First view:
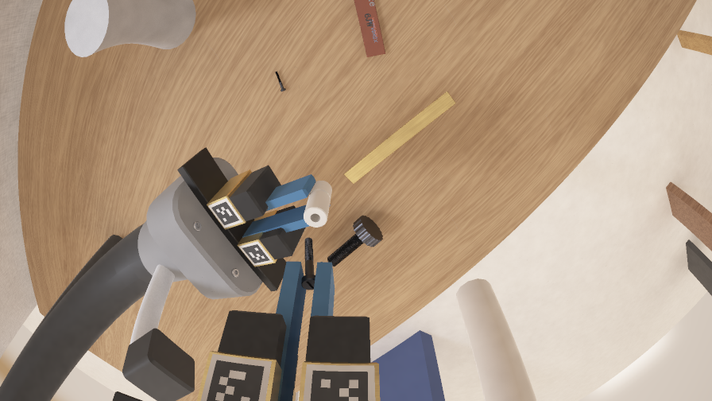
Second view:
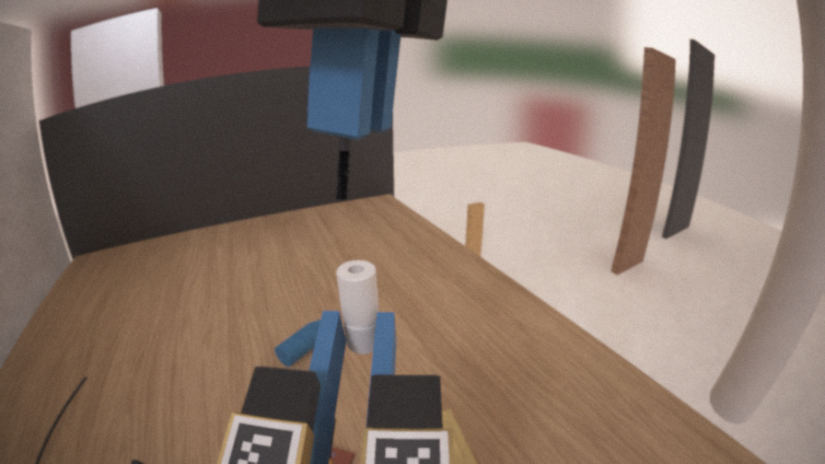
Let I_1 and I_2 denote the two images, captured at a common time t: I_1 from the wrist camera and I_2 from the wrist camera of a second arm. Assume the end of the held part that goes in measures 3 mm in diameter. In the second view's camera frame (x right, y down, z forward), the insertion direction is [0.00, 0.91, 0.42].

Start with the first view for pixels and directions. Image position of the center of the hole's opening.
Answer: [315, 217]
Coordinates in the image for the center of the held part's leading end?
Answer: [308, 240]
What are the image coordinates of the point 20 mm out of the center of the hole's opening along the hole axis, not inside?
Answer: [308, 247]
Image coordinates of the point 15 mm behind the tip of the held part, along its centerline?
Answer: [309, 269]
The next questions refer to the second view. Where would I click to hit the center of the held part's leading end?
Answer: [341, 199]
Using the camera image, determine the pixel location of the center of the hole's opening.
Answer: [355, 269]
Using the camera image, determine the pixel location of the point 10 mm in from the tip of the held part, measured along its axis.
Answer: [344, 158]
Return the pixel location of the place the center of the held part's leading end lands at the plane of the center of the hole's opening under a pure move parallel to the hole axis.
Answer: [348, 267]
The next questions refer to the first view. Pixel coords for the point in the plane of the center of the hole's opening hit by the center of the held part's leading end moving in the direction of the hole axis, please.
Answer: [314, 213]
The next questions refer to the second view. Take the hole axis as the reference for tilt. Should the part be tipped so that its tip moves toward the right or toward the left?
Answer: Its tip should move toward the right.
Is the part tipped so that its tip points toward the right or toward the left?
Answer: Its tip points toward the left.
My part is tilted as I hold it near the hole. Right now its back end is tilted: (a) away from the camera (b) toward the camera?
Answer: a
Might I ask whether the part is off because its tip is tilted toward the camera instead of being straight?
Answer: Yes
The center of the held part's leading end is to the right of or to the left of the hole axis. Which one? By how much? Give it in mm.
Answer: 2 mm left
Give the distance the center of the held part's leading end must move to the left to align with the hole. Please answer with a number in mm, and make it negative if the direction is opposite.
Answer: -2
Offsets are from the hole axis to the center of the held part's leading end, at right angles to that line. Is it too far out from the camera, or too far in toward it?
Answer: Too far out from the camera, 1 mm.
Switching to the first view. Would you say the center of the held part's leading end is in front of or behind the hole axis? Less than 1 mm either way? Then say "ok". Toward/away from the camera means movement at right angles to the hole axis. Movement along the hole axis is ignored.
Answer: In front
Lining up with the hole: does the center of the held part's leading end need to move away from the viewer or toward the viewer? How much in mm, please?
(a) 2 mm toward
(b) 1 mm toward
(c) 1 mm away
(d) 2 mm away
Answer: d
